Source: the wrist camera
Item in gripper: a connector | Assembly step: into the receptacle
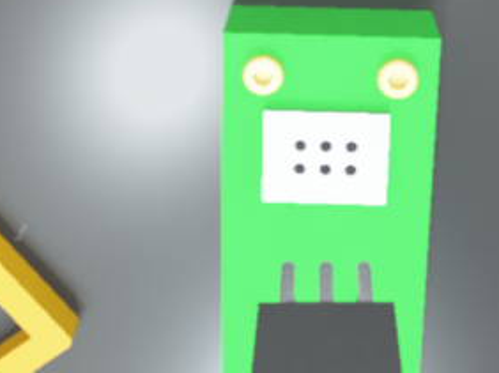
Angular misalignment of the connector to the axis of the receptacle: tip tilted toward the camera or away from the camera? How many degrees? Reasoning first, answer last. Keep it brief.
Tip at (325, 283)
10 mm back along its center line: (326, 354)
If it were straight, that would be at (325, 354)
The difference has a component of 0.2 px away from the camera
At about 10.21 px/mm, that's 0.2 / 10.21 = 0.0 mm
Its rear end leans asin(0.0 / 10) = 0° that way
=> 0 deg

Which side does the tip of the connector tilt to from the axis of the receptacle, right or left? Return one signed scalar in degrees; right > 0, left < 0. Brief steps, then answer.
Tip at (325, 283)
10 mm back along its center line: (326, 354)
If it were straight, that would be at (325, 354)
The difference has a component of 0.6 px right
At about 11.93 px/mm, that's 0.6 / 11.93 = 0.1 mm
Its rear end leans asin(0.1 / 10) = 1° that way, so its tip points left
=> -1

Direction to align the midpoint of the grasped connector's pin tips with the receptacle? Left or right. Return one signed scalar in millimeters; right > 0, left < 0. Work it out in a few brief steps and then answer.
Tip at (325, 283), receptacle at (325, 158)
Gap along the axis ≈ 41.2 mm
Pushed straight in, it lands at (326, 102)
Its miss has a component of 0.7 px right
Scale that way ≈ 7.37 px/mm
Offset = 0.7 / 7.37 = 0.1 mm
=> -0.1

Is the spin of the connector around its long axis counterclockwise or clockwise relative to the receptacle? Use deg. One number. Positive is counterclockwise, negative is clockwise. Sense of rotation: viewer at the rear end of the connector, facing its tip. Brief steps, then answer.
Across its tip, its midline runs from (283, 283) to (368, 283)
Matched to the receptacle, that would run from (283, 282) to (368, 284)
So it's rolled about 2° counterclockwise
=> 2

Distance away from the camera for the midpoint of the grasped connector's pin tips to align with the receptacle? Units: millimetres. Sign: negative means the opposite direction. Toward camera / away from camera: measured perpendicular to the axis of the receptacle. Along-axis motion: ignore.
8.4

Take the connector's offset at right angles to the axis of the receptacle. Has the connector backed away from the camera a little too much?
No

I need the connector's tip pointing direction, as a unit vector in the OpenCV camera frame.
[0.00, -0.26, 0.96]

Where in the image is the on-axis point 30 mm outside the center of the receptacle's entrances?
(324, 289)

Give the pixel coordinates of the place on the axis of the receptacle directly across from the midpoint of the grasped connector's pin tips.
(324, 359)
